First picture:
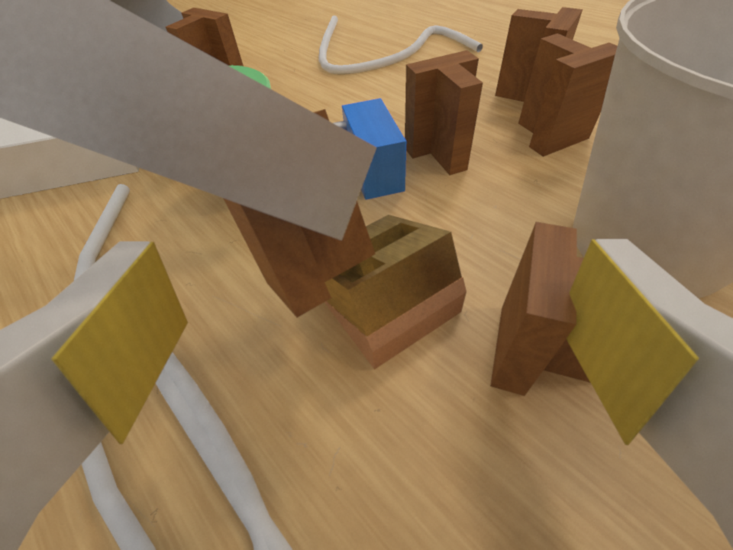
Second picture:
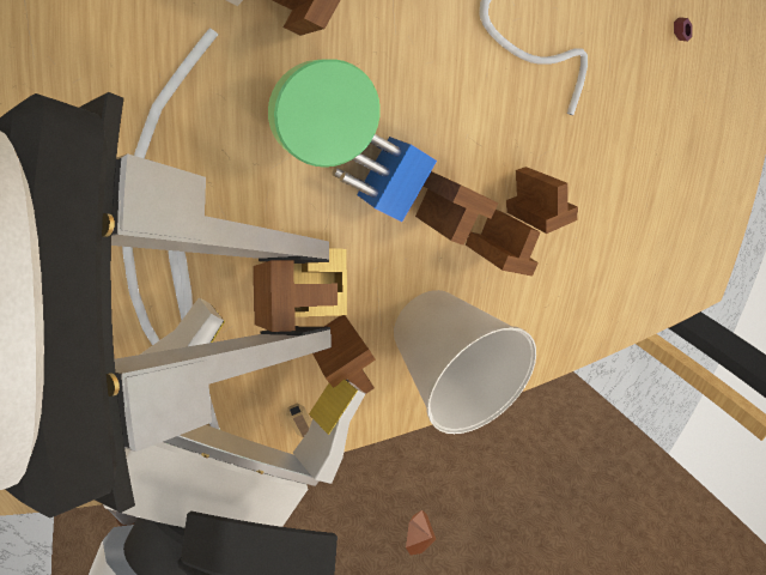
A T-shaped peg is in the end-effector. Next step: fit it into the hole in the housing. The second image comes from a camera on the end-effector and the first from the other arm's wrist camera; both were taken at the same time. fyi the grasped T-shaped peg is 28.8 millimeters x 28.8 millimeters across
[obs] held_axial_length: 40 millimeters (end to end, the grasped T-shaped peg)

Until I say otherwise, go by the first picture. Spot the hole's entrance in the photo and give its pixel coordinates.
[371, 245]
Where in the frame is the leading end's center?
[325, 273]
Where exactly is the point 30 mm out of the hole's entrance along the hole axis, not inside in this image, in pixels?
[339, 151]
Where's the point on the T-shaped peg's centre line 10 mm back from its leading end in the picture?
[312, 242]
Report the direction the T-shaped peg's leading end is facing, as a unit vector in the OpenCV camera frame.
[0.31, 0.84, 0.44]
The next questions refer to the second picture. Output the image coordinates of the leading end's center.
[281, 294]
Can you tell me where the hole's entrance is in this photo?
[315, 282]
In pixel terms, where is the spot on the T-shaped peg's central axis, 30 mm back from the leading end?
[298, 295]
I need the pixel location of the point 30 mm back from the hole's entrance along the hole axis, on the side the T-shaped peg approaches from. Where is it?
[336, 280]
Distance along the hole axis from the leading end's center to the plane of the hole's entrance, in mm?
2.0 mm
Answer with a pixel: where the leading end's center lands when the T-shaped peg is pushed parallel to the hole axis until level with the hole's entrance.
[280, 294]
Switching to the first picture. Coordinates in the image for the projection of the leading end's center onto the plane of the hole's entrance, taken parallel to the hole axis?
[328, 279]
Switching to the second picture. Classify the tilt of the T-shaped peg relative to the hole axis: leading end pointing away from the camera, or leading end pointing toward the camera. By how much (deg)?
0 deg
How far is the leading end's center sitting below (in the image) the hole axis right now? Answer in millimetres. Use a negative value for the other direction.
5.9
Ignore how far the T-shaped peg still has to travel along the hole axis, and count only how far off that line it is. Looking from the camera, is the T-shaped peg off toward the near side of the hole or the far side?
Near side
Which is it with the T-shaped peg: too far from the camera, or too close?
Too close to the camera, 18.8 mm.
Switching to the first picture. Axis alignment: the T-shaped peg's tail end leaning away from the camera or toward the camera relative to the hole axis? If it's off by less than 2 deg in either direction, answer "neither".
neither
